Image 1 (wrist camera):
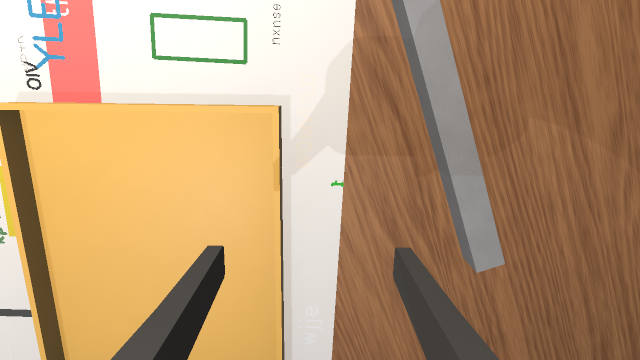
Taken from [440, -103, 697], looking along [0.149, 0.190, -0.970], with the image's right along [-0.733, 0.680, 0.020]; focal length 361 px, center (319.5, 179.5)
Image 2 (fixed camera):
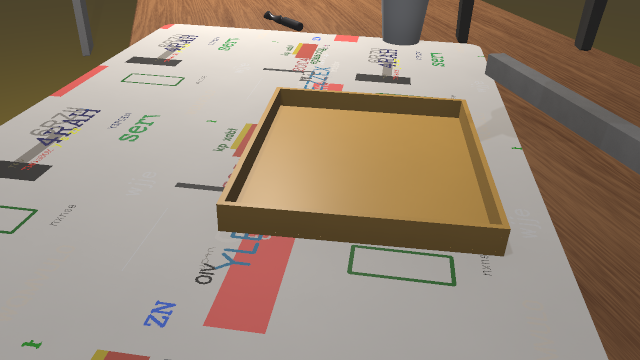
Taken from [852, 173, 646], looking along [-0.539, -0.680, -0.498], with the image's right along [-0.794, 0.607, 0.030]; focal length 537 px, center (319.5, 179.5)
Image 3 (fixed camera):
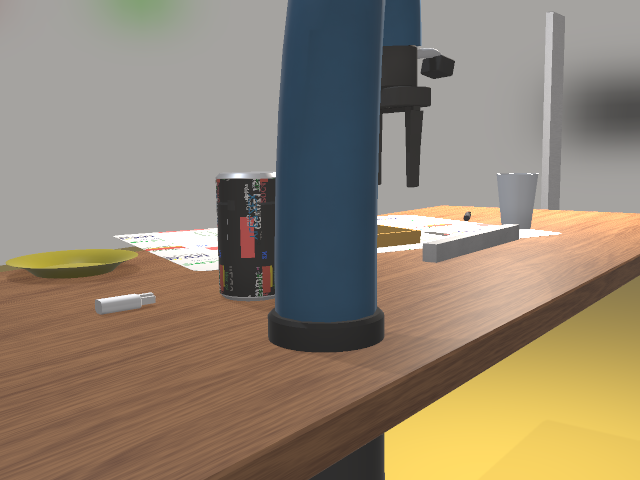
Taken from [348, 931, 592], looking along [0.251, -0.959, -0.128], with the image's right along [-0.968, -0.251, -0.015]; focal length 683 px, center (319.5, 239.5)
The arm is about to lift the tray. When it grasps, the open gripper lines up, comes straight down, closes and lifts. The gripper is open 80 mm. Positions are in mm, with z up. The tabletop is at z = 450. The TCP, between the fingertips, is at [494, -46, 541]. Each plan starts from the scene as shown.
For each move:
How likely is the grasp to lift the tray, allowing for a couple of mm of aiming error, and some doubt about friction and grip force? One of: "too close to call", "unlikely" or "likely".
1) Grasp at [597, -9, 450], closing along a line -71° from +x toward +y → unlikely
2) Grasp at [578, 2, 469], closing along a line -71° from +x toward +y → too close to call
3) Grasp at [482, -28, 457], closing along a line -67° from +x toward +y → unlikely
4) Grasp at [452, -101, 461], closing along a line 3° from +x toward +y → likely
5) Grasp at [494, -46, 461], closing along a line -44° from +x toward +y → likely
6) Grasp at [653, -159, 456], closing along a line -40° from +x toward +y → likely
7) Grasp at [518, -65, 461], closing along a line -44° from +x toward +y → likely
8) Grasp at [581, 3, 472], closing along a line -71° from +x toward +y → unlikely
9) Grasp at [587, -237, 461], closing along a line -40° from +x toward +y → unlikely
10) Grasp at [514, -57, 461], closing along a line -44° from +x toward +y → likely
